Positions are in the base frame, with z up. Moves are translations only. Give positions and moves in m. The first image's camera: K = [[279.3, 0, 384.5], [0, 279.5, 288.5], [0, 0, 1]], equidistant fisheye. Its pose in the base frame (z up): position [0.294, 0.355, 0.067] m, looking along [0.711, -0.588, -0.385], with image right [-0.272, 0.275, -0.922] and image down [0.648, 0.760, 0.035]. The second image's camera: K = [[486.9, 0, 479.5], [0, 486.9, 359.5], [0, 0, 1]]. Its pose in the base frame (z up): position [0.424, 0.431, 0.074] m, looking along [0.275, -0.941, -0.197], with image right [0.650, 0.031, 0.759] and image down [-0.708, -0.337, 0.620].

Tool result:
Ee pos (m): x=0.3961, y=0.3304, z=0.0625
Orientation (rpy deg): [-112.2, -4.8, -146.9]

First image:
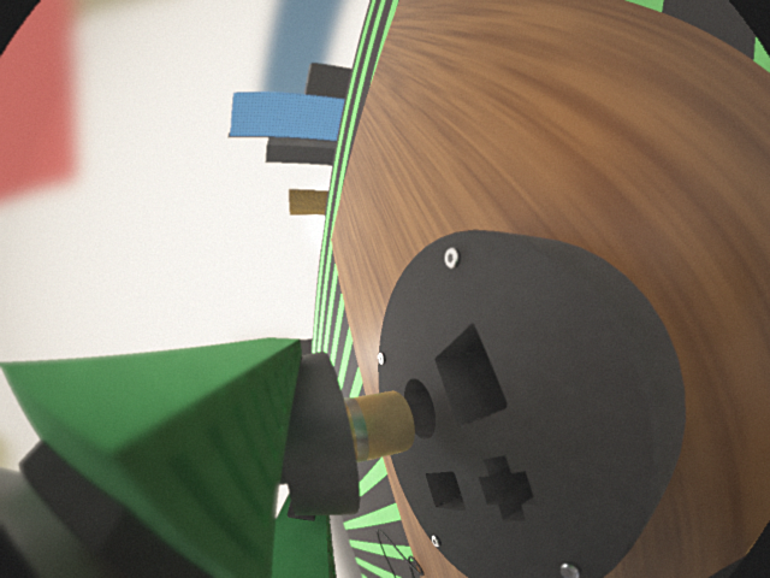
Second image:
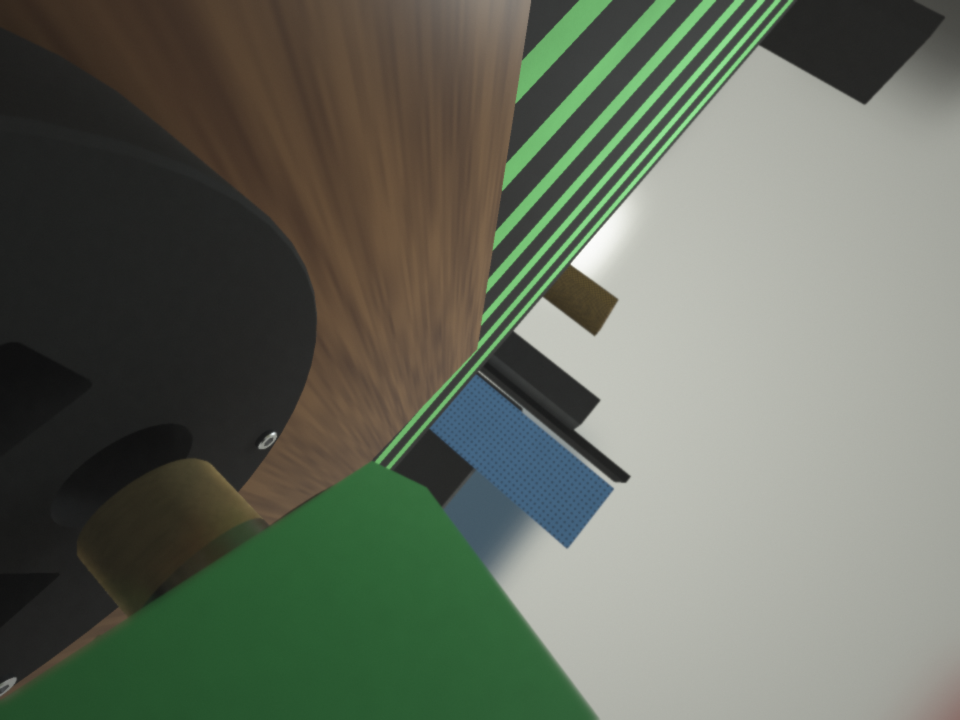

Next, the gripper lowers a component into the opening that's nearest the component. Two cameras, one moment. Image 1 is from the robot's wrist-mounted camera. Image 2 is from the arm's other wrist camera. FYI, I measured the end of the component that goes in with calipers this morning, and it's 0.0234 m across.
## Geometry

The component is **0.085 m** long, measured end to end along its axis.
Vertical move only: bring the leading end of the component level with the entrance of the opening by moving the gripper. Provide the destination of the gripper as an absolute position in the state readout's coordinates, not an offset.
x=0.3961, y=0.3304, z=0.0539
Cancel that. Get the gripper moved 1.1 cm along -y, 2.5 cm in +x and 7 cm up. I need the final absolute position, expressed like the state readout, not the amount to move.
x=0.4211, y=0.3194, z=0.1325
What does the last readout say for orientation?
[-112.2, -4.8, -146.9]
